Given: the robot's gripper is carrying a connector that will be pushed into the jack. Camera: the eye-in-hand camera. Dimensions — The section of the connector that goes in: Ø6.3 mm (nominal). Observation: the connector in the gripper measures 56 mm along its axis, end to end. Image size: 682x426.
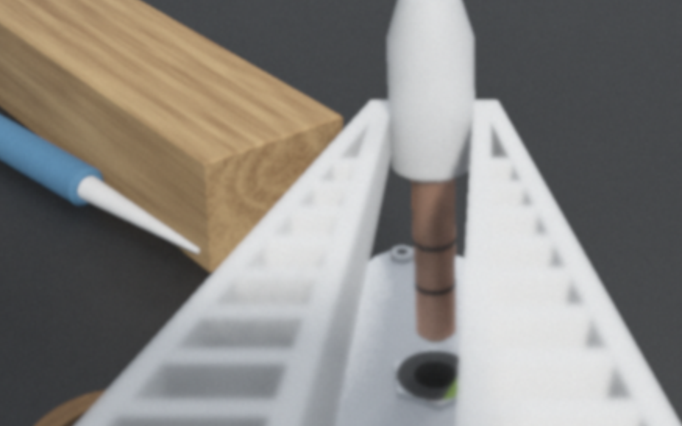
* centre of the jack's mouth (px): (435, 374)
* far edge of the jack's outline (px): (436, 361)
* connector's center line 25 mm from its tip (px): (433, 191)
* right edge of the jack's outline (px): (457, 375)
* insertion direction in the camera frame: [-0.05, 0.90, 0.43]
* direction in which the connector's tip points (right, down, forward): [0.00, 0.92, 0.39]
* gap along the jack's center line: 6.4 mm
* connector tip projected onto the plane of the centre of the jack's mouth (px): (435, 367)
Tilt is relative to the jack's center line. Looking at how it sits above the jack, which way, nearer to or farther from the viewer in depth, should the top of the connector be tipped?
Toward the viewer
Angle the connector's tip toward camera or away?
away
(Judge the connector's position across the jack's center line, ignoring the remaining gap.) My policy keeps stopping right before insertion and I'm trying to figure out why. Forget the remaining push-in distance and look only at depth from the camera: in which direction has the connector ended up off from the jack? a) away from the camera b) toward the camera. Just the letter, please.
a
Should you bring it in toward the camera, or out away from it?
In toward the camera
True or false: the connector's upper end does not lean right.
true
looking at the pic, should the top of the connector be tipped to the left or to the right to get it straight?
right
